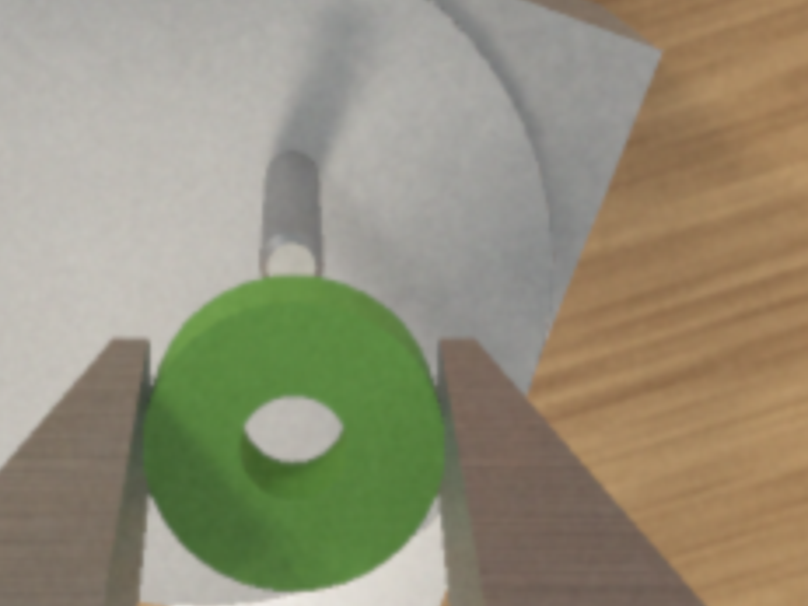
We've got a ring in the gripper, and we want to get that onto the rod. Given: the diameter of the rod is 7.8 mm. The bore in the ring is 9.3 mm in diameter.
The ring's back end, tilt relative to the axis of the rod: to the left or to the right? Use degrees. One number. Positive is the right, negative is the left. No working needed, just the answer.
0
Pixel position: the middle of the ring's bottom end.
(293, 412)
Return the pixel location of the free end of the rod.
(291, 267)
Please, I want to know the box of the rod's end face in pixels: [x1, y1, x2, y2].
[267, 243, 315, 290]
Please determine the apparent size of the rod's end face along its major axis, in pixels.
48 px
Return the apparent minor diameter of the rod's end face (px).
46 px
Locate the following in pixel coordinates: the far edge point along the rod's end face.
(291, 290)
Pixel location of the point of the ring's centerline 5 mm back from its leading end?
(293, 436)
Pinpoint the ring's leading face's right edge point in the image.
(436, 412)
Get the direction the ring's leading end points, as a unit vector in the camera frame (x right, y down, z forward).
[0.00, -0.11, 0.99]
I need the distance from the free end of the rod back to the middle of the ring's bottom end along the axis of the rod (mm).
40 mm
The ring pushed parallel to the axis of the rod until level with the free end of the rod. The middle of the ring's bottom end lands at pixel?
(293, 267)
